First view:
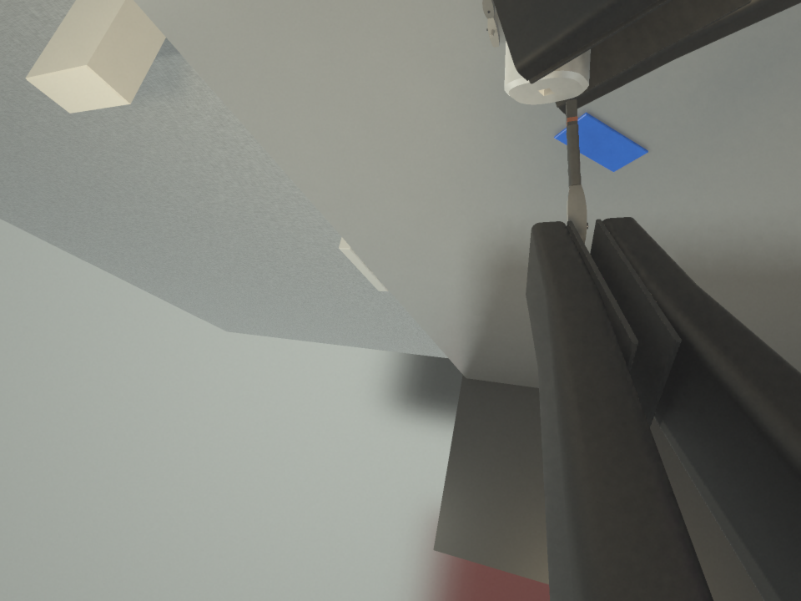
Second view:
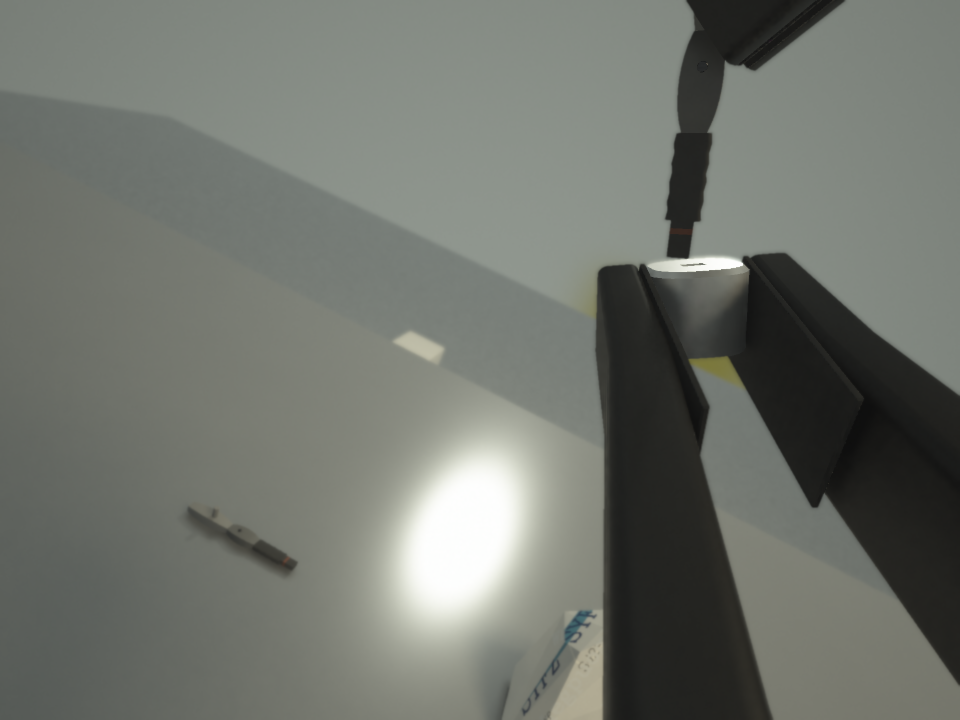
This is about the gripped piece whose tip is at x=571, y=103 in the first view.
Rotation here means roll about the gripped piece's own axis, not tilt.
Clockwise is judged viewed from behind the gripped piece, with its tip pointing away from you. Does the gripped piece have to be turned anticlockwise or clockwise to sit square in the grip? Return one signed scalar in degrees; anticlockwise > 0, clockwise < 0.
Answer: -12
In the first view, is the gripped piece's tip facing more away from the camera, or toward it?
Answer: away
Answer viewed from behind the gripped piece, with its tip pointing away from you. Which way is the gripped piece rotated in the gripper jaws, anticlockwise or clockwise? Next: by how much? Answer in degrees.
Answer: anticlockwise, 12°
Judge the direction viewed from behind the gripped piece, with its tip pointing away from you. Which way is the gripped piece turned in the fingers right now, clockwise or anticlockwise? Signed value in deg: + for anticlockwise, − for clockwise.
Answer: 12
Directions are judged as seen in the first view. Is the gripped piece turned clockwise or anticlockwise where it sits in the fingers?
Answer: anticlockwise
